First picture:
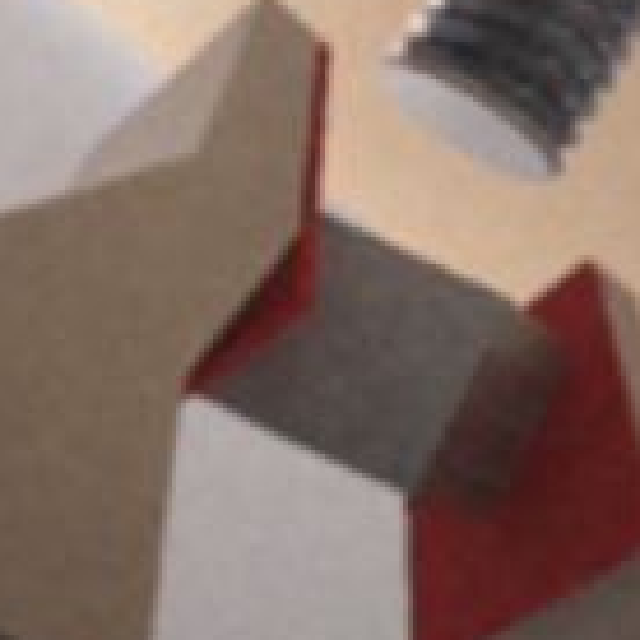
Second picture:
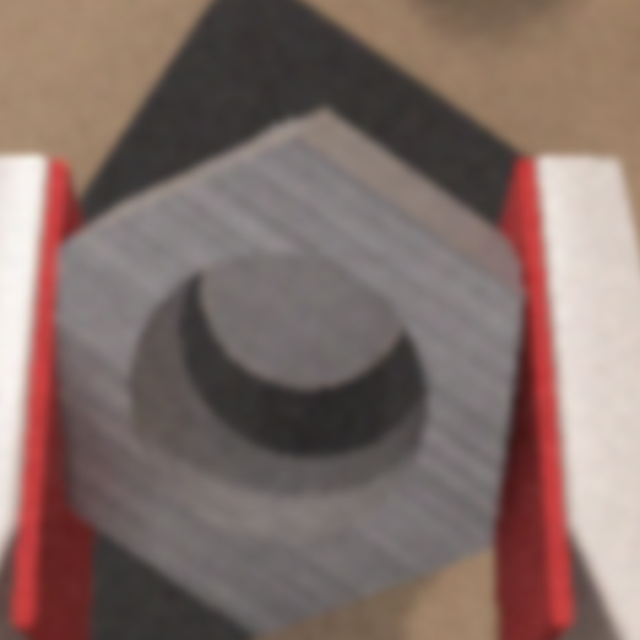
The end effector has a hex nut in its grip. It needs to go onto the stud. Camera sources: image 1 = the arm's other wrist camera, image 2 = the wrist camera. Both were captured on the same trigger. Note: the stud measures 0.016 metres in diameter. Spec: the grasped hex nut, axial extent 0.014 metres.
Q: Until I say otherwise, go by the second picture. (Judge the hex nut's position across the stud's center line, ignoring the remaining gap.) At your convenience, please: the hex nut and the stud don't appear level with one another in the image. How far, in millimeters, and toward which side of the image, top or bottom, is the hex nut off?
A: Toward the bottom, 0.9 mm

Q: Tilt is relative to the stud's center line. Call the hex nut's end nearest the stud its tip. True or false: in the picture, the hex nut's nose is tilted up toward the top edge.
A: True

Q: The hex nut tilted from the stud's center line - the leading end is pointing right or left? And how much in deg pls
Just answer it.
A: Right, 8°

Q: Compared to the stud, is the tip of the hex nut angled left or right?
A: Right.

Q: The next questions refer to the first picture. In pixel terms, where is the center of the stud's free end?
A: (464, 126)

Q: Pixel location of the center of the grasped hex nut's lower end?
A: (380, 264)

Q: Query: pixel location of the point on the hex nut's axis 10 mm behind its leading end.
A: (317, 389)

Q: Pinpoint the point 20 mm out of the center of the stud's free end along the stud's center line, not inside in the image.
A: (309, 351)

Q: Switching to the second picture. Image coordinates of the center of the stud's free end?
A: (308, 287)

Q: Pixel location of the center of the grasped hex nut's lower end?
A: (307, 336)

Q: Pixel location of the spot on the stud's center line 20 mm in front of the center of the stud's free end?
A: (311, 351)

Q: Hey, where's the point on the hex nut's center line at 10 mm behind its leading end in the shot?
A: (285, 381)

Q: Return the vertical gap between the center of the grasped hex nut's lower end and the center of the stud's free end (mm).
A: 12.1 mm

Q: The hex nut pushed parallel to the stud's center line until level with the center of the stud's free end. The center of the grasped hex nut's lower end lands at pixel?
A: (305, 299)

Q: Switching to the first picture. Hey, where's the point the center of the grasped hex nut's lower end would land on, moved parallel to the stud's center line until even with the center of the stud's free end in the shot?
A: (473, 128)

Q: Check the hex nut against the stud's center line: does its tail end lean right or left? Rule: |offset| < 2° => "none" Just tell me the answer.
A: Right

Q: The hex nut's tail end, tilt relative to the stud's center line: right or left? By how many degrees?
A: Right, 8°
